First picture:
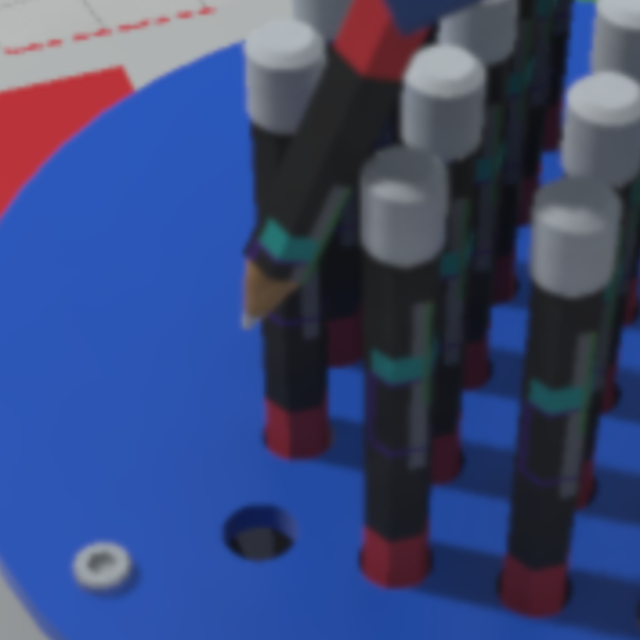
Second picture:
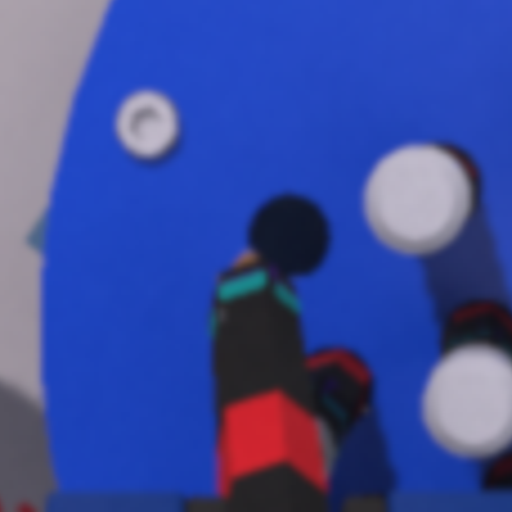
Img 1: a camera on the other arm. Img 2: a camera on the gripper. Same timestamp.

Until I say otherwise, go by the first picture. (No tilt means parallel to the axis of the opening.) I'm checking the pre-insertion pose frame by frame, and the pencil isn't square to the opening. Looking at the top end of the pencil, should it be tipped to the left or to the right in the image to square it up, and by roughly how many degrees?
To the left, about 20°

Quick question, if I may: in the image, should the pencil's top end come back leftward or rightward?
It should come back 20° leftward.

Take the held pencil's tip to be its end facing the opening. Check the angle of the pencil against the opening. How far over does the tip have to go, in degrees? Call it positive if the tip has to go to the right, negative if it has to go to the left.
+20°

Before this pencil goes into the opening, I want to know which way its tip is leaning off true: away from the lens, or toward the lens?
Away from the lens

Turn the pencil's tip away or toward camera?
toward

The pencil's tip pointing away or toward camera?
away
